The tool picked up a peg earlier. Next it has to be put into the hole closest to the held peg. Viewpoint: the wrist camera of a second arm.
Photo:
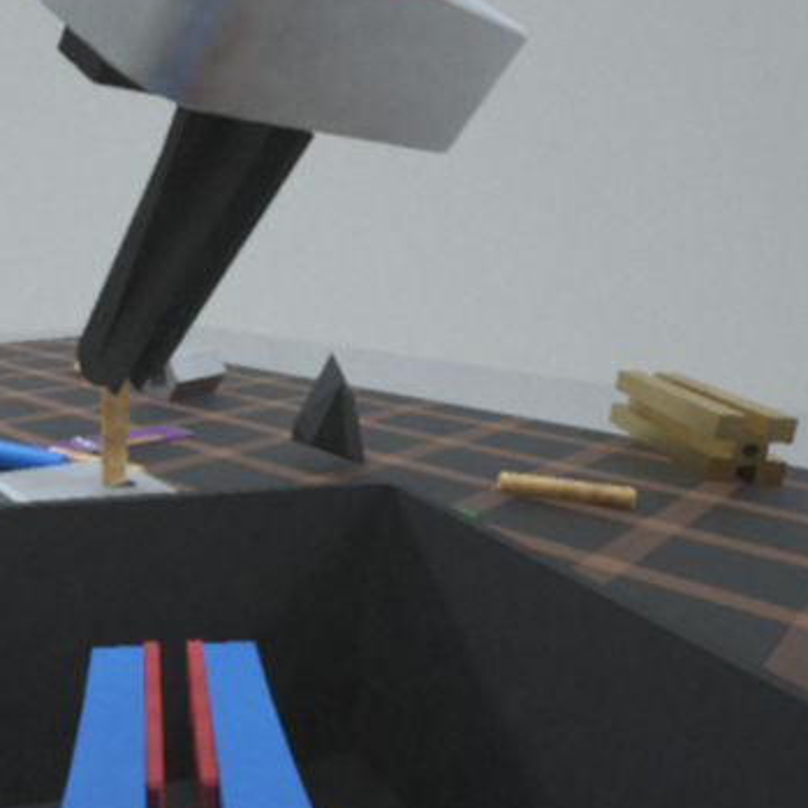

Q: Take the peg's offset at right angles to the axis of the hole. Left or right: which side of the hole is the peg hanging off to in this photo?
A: left
